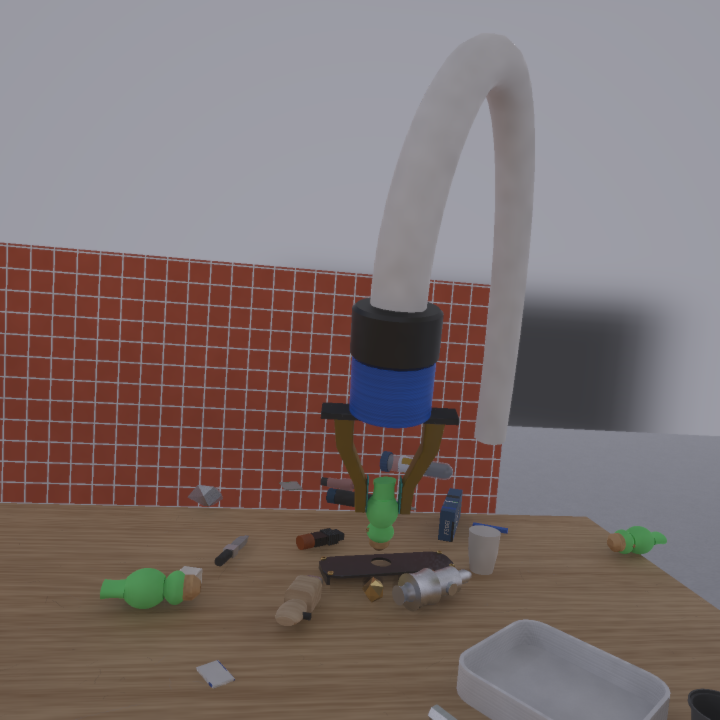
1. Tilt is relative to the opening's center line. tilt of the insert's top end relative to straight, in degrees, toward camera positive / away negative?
+14°
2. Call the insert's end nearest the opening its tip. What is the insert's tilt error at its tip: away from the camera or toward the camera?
The tip is off by 14° away from the camera.
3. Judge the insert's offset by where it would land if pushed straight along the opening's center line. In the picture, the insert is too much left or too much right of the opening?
Too much left
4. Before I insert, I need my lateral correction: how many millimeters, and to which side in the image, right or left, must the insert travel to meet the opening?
4 mm, right
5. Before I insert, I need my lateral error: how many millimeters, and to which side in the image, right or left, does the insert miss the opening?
4 mm, left
